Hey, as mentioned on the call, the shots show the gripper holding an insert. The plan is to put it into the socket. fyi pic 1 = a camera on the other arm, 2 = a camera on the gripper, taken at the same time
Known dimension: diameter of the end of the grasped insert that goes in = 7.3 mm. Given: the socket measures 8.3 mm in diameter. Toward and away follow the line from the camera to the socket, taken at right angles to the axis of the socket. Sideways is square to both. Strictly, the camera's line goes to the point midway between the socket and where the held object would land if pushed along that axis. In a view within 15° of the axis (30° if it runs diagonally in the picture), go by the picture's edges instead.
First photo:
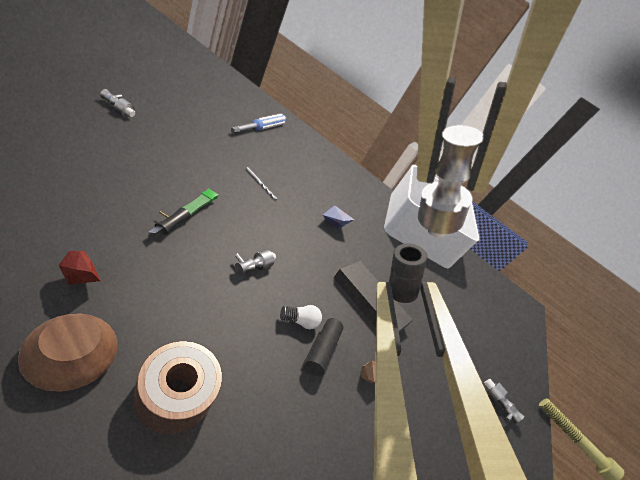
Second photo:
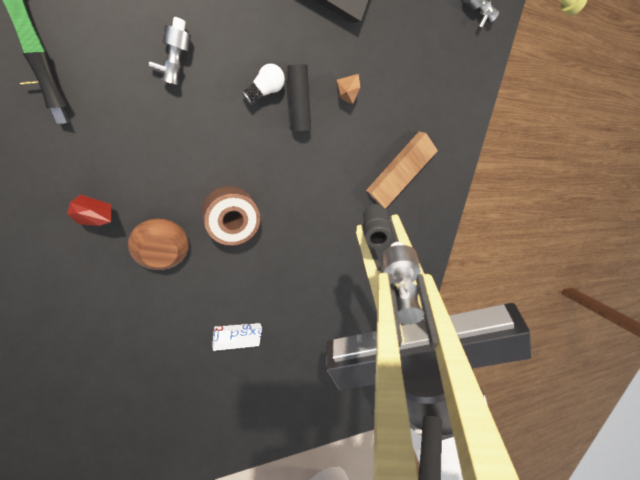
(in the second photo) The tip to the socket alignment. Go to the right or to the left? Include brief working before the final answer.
Tip at [397, 247], socket at [378, 238]
Gap along the axis ≈ 11.7 mm
Pushed straight in, it lands at [394, 233]
Its miss has a component of 16.4 px to the right
Scale that way ≈ 1.98 px/mm
Offset = 16.4 / 1.98 = 8.3 mm
So: left
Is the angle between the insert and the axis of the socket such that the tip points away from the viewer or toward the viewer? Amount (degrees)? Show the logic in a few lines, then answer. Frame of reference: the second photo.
If it were straight, the insert would be seen about 39° from end-on
It's seen about 44° from end-on
Its tail end leans 44 - 39 = 5° away from the viewer, so its tip points toward the viewer
So: 5° toward
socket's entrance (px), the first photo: [410, 253]
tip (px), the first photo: [437, 231]
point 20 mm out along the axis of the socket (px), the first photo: [418, 214]
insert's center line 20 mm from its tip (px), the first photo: [448, 188]
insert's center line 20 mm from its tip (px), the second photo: [402, 278]
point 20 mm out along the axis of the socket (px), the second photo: [382, 263]
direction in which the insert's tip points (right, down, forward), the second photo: [0.04, -0.68, 0.73]
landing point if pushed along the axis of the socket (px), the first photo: [431, 253]
